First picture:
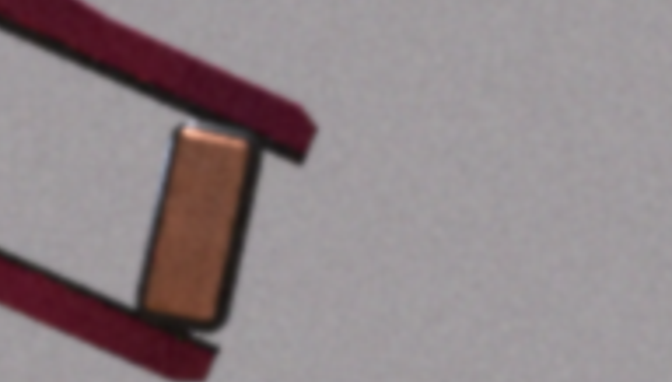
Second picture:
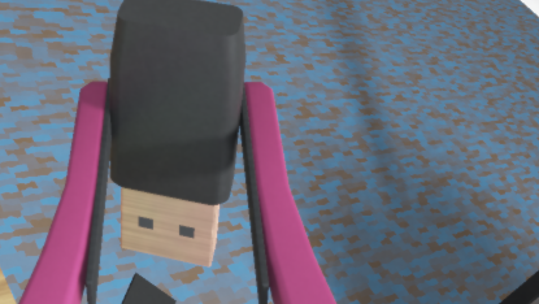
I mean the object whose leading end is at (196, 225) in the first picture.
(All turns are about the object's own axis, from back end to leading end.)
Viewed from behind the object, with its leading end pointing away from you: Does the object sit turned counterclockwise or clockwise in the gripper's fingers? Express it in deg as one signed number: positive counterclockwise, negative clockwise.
-12

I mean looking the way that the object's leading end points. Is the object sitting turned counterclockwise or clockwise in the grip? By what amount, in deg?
Clockwise, 12°
